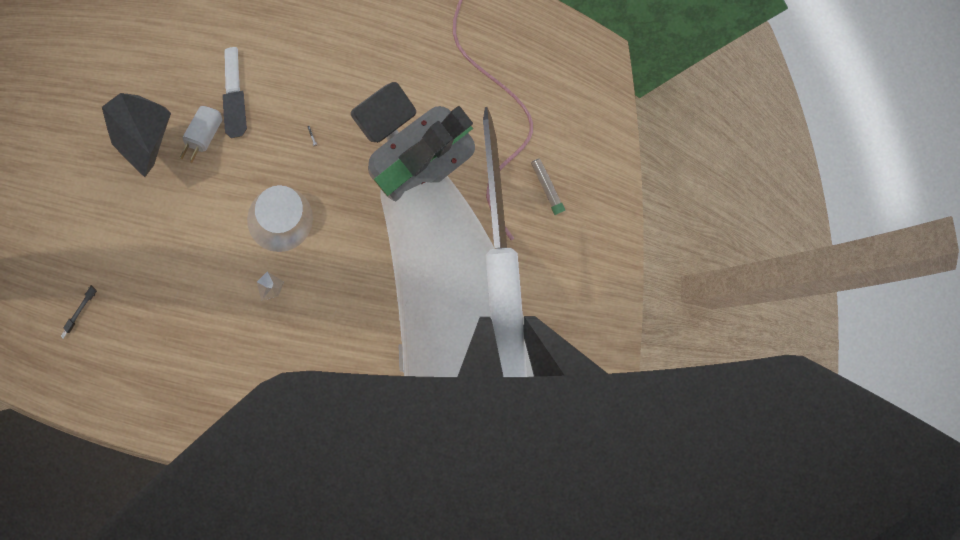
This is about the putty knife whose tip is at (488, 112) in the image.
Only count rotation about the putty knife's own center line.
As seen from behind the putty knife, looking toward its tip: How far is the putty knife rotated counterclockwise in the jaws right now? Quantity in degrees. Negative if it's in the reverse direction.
10
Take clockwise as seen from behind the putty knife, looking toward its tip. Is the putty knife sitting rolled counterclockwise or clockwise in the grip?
counterclockwise
